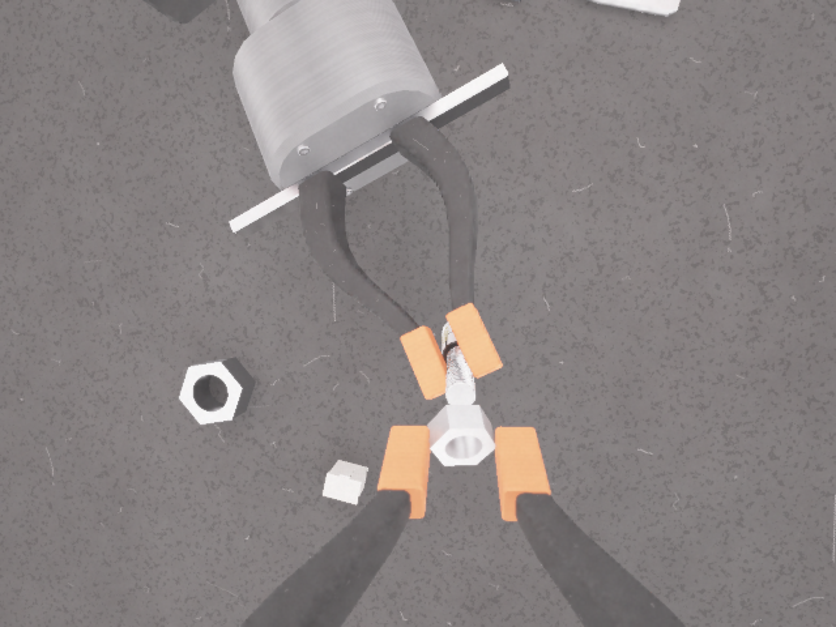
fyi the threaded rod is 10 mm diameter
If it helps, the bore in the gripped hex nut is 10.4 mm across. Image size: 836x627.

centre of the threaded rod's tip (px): [460, 396]
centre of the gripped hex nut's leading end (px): [459, 423]
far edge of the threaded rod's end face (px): [461, 409]
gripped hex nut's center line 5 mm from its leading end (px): [461, 437]
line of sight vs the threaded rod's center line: 27°
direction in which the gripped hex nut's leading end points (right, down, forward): [-0.07, -0.61, 0.79]
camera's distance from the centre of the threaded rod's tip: 16.3 cm
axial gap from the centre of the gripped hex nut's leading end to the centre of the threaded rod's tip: 0.0206 m
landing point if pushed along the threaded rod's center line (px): [458, 390]
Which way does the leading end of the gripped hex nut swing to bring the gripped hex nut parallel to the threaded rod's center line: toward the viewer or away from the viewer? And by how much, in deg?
21° away
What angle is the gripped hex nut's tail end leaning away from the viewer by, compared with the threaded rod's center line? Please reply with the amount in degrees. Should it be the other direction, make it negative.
21
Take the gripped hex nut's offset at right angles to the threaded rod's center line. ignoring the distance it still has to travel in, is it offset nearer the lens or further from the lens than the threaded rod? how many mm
nearer the lens, 2.2 mm
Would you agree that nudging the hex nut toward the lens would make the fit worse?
Yes
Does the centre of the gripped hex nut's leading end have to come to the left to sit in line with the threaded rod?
no
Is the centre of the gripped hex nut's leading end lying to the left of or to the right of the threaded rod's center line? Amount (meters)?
0.0007 m left
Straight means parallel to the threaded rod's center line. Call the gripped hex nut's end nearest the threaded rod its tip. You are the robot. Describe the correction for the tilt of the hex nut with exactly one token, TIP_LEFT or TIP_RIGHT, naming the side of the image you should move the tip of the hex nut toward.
TIP_RIGHT
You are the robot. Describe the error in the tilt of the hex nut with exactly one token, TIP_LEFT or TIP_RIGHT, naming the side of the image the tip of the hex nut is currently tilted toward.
TIP_LEFT
